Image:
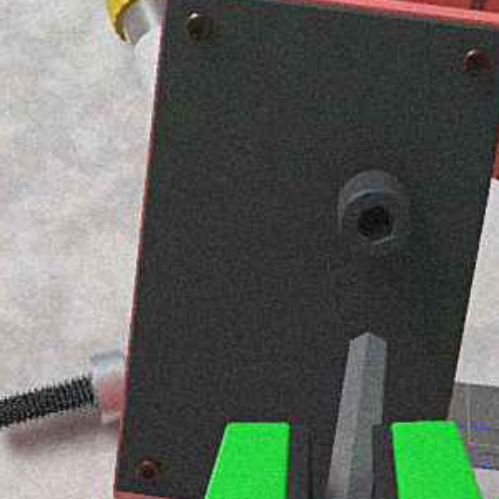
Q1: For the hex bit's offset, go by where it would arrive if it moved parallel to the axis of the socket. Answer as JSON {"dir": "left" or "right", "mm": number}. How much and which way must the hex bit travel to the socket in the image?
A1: {"dir": "right", "mm": 3}

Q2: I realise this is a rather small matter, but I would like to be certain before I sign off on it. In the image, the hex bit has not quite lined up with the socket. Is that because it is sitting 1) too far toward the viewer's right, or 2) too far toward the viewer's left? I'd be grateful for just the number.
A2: 2

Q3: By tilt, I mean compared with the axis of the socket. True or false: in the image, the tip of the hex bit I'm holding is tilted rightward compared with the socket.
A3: True

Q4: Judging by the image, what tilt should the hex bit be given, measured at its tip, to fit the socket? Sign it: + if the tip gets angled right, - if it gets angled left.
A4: -6°

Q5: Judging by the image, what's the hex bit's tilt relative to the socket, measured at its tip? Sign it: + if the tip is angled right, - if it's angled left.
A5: 6°

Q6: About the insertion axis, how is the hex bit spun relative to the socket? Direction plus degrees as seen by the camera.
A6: CCW 10°

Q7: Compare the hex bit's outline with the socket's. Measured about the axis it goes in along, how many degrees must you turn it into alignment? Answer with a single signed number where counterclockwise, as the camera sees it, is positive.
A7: -10 degrees

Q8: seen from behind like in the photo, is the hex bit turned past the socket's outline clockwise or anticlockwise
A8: anticlockwise

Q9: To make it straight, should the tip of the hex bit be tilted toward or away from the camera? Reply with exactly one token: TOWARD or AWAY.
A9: TOWARD

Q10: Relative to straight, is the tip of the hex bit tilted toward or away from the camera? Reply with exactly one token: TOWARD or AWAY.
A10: AWAY

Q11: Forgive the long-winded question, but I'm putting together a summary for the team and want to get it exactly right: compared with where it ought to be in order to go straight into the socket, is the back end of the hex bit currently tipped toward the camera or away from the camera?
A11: Toward

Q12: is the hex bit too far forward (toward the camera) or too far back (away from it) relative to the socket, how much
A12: too far back, 12 mm

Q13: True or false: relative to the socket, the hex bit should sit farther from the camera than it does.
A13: False

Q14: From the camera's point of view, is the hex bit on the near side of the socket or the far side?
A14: The far side.
